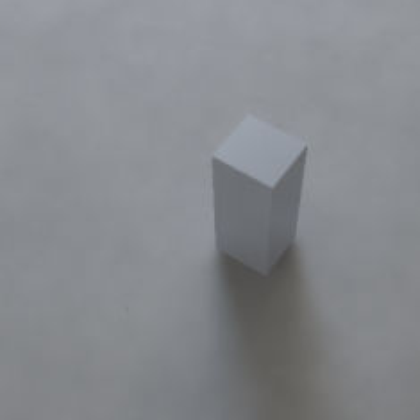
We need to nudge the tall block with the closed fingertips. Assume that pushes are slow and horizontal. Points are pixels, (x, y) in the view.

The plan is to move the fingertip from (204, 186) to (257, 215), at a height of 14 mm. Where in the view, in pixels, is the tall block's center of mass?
(257, 200)

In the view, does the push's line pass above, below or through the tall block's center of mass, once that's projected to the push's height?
Above it

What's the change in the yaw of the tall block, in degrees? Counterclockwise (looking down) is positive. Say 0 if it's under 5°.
-40
